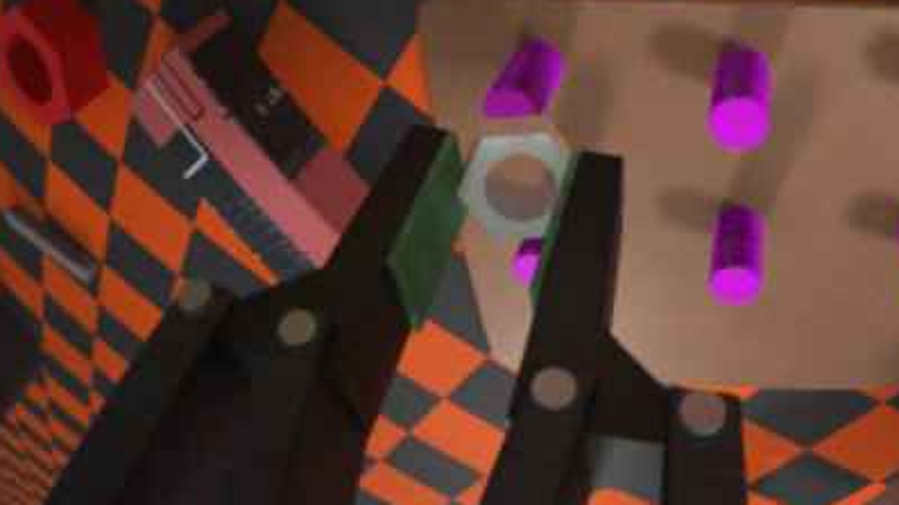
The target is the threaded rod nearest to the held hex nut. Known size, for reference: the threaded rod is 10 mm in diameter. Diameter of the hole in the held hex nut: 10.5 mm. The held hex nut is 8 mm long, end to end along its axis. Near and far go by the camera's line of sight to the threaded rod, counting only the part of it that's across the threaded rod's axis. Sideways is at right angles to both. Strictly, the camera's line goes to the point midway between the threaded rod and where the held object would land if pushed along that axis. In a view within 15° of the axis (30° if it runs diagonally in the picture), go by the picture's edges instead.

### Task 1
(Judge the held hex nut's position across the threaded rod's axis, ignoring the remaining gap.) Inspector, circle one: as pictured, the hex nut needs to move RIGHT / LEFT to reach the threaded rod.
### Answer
Left

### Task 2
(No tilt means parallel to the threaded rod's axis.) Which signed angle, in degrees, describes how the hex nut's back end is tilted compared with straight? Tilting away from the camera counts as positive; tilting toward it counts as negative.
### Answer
-19°

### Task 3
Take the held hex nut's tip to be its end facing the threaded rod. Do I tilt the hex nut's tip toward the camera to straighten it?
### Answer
Yes.

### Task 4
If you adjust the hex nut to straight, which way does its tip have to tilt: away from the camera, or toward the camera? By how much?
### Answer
Toward the camera, 19 degrees

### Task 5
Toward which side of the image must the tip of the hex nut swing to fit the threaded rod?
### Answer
Right
